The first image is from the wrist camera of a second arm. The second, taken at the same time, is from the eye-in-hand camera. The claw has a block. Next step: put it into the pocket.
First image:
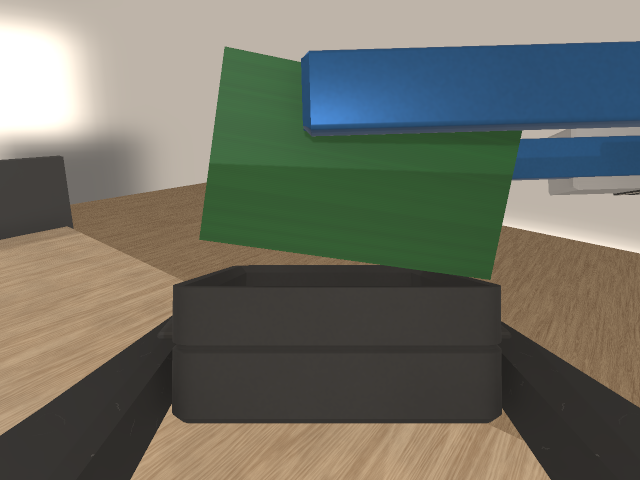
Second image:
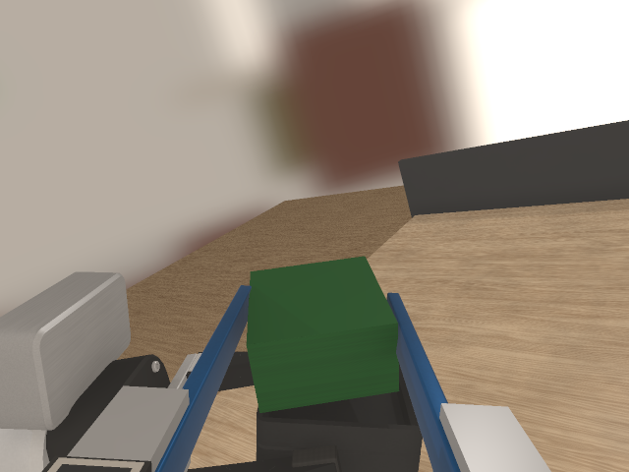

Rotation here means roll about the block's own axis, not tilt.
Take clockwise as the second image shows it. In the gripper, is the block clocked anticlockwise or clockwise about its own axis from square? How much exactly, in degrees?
8° anticlockwise

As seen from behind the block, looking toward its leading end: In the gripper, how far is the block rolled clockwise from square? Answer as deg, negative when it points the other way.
-8

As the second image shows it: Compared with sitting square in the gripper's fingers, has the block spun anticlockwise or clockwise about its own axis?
anticlockwise

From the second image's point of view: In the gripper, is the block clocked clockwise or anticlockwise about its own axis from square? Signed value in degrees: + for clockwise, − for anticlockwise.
-8
